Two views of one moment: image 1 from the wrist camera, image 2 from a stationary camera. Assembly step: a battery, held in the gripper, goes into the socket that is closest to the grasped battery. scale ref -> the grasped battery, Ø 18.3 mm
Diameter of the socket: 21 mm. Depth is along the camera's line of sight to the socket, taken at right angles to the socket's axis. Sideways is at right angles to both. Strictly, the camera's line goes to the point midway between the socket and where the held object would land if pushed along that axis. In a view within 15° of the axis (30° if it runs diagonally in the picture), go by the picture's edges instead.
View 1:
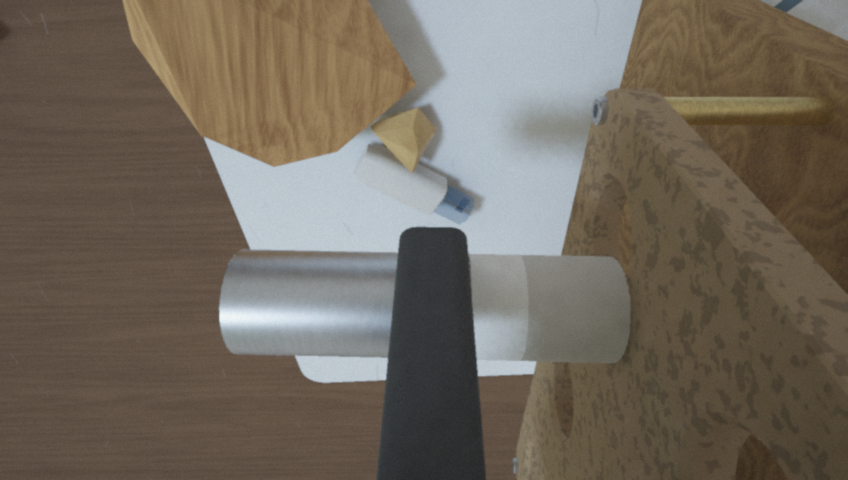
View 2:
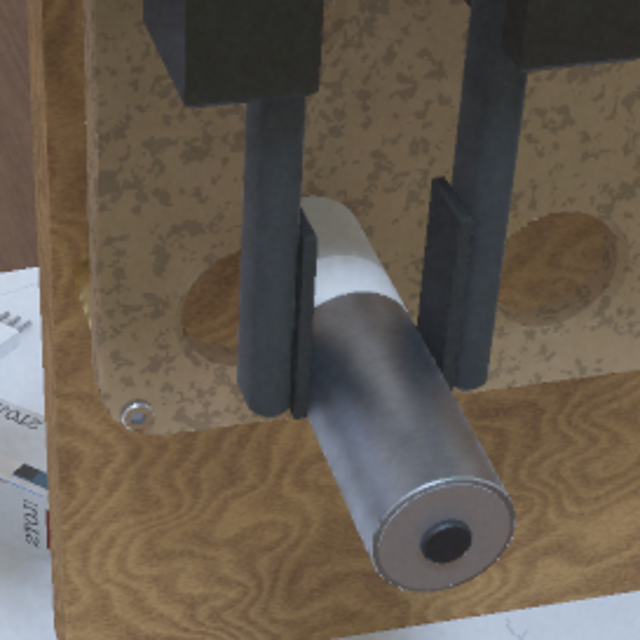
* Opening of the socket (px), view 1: (604, 238)
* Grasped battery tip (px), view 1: (611, 309)
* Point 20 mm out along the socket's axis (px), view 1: (495, 238)
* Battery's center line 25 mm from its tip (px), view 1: (467, 305)
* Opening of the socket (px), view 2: (251, 313)
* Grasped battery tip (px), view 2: (300, 248)
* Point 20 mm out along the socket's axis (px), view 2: (287, 392)
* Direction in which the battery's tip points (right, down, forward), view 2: [-0.20, -0.60, 0.77]
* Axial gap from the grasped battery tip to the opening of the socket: 0 mm
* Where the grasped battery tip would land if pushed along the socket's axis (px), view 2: (300, 247)
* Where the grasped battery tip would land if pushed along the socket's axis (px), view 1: (612, 309)
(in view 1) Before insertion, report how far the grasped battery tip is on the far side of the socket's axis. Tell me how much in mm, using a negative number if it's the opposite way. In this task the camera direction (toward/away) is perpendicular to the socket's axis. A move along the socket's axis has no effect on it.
-3
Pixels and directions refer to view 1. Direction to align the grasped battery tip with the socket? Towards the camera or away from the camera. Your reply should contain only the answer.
Away
